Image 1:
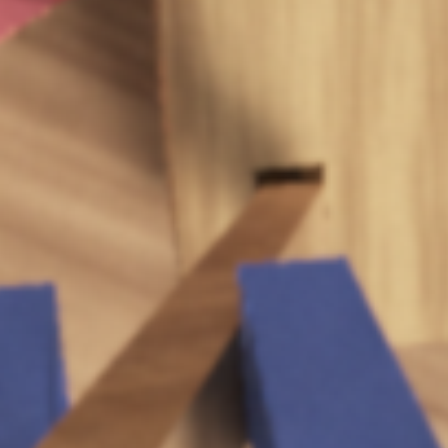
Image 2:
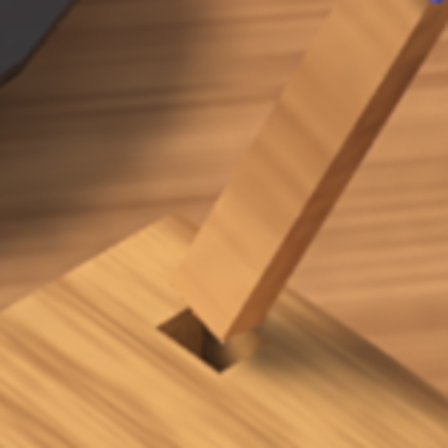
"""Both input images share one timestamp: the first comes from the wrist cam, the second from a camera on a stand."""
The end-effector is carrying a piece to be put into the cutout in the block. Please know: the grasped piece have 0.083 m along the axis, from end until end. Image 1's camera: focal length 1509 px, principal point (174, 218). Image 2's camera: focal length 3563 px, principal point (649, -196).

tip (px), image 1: (295, 227)
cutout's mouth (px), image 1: (290, 209)
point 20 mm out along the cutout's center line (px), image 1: (319, 305)
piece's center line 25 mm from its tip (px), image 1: (261, 282)
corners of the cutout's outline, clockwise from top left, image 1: (253, 169), (324, 162), (327, 248), (257, 254)
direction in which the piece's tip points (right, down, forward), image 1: [0.19, -0.18, 0.96]
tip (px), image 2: (213, 306)
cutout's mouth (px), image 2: (212, 335)
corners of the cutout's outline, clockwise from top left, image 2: (154, 327), (205, 297), (269, 342), (219, 374)
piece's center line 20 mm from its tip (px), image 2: (294, 172)
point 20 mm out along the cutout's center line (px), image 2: (222, 185)
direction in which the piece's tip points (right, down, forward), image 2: [-0.47, 0.74, 0.48]
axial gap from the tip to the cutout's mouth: 4 mm
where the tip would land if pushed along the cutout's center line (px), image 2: (211, 334)
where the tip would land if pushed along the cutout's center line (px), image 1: (290, 210)
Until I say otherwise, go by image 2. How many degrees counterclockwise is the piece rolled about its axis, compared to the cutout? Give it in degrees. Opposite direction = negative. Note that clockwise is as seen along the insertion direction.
0
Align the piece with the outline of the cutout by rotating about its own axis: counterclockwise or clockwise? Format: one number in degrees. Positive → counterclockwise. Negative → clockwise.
0
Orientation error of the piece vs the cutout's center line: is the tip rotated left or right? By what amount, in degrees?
21 deg left
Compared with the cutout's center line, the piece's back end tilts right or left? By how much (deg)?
21 deg right
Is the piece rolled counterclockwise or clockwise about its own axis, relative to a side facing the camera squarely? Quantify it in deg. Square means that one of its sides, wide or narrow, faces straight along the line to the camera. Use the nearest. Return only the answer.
25 deg clockwise
